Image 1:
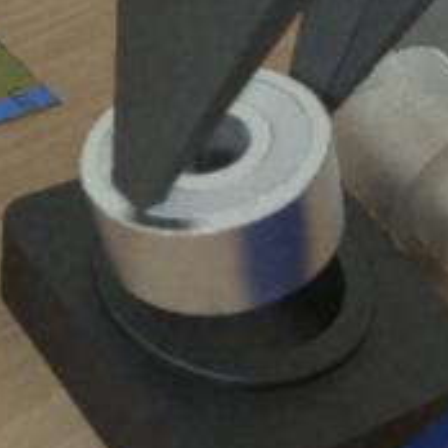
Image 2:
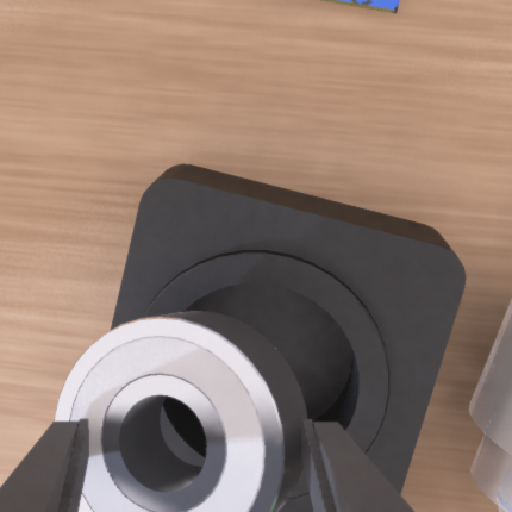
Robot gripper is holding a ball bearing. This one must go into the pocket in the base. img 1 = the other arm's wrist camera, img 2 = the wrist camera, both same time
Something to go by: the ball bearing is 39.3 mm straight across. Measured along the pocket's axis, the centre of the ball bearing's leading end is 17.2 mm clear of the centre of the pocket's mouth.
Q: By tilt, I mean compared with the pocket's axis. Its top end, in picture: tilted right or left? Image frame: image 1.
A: left
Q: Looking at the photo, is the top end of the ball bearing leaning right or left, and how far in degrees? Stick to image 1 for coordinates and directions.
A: Left, 19°
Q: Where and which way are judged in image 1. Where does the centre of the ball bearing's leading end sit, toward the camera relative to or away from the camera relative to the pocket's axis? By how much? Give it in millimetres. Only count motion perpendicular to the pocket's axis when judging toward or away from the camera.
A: toward, 9 mm
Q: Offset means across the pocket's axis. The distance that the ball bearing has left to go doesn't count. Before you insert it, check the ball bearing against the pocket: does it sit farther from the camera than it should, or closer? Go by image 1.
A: Closer
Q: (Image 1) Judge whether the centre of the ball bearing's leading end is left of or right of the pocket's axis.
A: left
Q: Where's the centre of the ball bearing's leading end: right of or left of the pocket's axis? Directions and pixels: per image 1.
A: left
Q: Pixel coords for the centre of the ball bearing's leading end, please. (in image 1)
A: (223, 224)
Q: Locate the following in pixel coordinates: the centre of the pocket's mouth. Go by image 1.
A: (237, 267)
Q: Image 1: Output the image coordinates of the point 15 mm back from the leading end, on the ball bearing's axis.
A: (206, 154)
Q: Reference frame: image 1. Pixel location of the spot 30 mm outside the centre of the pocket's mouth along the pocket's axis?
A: (269, 138)
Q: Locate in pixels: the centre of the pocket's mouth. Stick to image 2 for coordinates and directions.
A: (256, 380)
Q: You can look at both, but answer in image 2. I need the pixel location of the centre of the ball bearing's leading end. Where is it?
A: (199, 422)
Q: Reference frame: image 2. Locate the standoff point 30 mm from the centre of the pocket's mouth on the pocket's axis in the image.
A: (247, 455)
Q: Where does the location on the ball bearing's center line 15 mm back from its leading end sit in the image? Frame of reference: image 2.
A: (167, 440)
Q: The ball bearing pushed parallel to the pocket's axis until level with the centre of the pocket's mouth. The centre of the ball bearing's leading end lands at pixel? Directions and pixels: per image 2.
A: (209, 383)
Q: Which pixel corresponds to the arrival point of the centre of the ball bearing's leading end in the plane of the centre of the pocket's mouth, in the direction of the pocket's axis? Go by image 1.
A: (207, 295)
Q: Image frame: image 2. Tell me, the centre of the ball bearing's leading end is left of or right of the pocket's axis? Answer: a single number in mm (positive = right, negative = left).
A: -9
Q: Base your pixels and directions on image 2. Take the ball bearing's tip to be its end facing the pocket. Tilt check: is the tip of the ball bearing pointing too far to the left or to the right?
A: right
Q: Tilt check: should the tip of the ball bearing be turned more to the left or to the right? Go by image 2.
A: left
